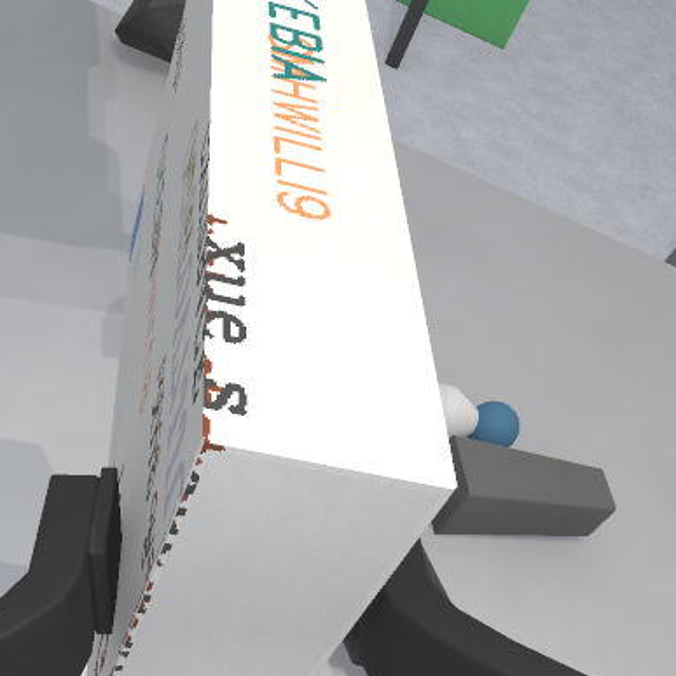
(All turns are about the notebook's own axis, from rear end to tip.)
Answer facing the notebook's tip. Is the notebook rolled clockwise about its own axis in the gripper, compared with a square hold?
no
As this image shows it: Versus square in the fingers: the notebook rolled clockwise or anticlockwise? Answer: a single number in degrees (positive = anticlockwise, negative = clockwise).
-14.9
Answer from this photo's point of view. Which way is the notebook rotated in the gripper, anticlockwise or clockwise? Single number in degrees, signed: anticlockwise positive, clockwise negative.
-14.9
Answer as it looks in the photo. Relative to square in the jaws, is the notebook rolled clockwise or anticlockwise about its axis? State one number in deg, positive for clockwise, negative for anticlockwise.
+14.9
